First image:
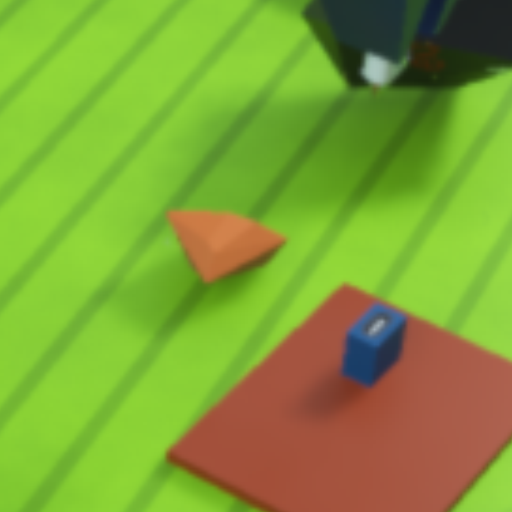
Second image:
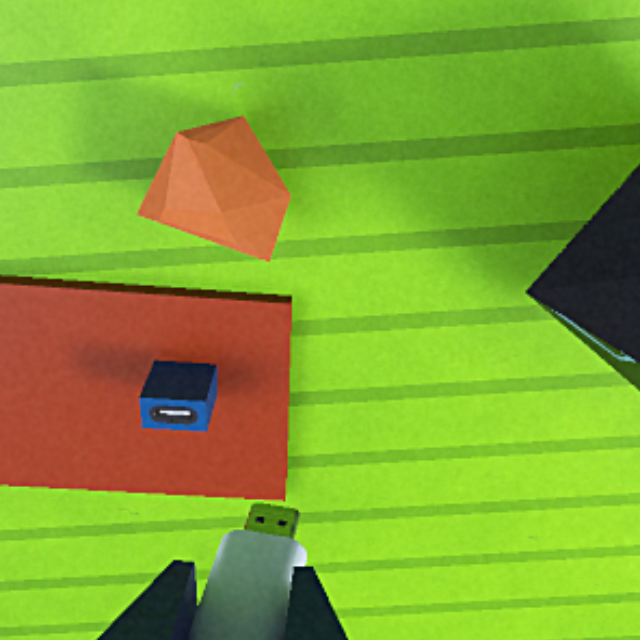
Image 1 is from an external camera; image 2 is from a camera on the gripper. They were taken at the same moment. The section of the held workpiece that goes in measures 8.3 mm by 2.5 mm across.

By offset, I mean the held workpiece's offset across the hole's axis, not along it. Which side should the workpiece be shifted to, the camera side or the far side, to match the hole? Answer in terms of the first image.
The camera side, 35 mm.
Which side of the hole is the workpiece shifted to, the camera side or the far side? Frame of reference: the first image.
The far side, 35 mm.
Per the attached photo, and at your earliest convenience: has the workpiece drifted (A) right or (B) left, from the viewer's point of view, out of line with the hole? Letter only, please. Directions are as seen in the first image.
B
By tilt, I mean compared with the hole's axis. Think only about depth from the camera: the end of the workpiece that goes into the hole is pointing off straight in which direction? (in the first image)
Away from the camera
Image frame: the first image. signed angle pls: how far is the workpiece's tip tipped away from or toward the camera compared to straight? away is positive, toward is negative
+10°
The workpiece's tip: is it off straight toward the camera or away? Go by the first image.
Away, by 10°.
